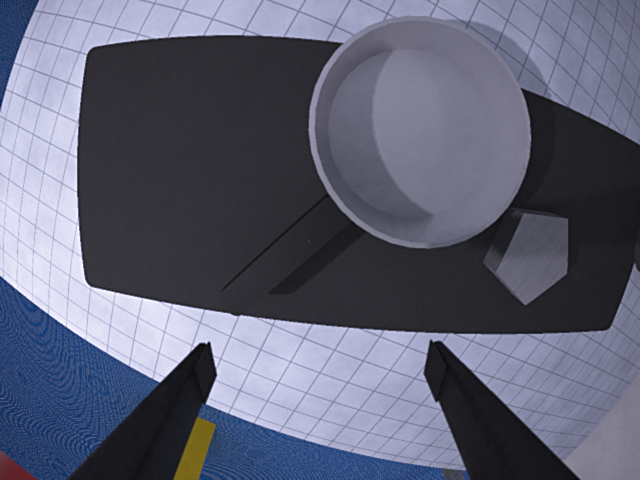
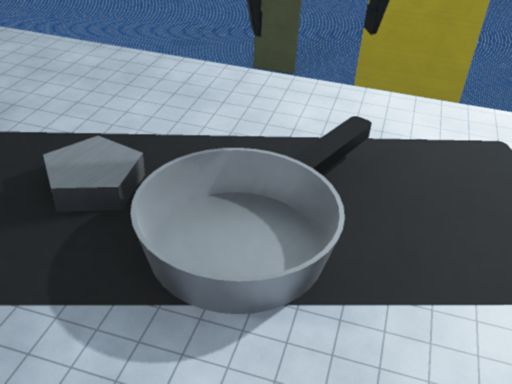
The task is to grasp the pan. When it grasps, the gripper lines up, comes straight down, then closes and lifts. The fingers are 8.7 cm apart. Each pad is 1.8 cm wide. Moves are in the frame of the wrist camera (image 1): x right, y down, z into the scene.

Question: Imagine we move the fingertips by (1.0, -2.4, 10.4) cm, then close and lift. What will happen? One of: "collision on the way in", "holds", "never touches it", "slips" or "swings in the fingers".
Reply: collision on the way in

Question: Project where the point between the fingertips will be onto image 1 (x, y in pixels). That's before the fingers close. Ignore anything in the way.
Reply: (335, 274)

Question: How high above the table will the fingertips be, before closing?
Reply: 2.6 cm

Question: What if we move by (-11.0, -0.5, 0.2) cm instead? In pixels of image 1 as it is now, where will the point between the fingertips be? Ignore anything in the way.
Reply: (90, 329)

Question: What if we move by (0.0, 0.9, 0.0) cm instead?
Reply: (320, 381)
